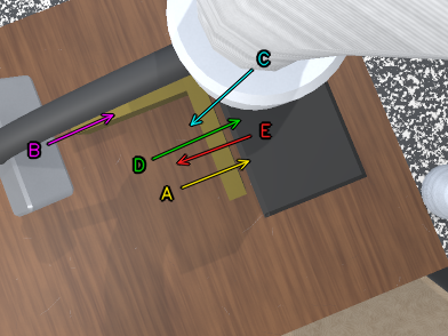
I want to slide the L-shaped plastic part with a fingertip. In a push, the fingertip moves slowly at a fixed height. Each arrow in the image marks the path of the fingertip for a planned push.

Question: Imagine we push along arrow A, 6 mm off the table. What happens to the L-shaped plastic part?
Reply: It slides, and turns counterclockwise by about 25° (seen from above).
